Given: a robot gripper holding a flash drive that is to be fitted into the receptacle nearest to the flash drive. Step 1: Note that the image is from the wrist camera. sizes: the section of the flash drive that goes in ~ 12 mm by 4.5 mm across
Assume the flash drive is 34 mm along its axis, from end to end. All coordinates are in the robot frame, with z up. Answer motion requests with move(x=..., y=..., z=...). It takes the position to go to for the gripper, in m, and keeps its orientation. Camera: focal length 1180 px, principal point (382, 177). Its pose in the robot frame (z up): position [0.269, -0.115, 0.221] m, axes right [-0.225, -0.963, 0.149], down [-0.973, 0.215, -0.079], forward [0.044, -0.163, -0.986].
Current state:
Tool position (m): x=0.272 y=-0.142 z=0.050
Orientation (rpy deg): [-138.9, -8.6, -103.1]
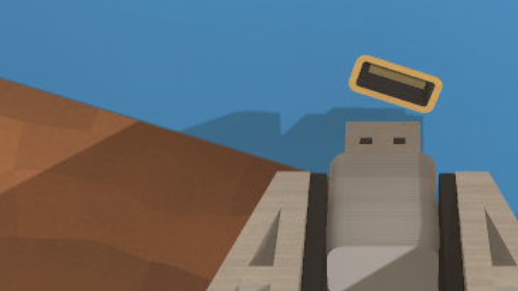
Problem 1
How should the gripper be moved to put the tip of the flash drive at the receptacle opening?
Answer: move(x=0.280, y=-0.146, z=0.048)
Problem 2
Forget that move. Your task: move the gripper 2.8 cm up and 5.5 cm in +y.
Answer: move(x=0.272, y=-0.087, z=0.078)
